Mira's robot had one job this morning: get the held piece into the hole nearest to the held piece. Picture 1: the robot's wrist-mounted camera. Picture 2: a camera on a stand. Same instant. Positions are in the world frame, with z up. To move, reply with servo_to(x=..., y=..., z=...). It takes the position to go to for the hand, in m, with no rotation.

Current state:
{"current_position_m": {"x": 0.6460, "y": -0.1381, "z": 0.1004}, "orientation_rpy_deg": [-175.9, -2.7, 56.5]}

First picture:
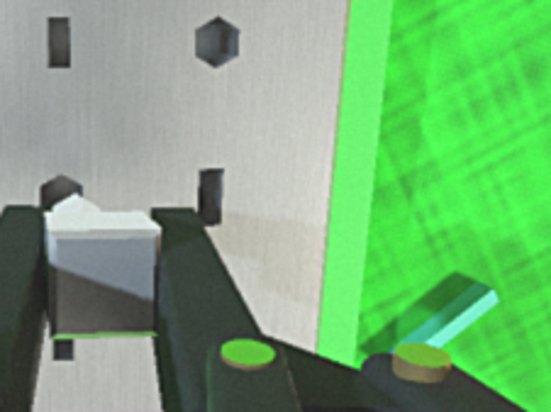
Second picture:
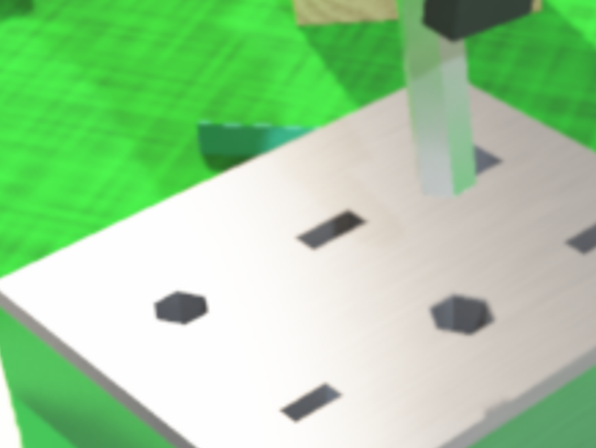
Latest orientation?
[-175.9, -2.7, 56.5]
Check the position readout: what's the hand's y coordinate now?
-0.1381 m
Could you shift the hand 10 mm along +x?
servo_to(x=0.6560, y=-0.1381, z=0.1004)
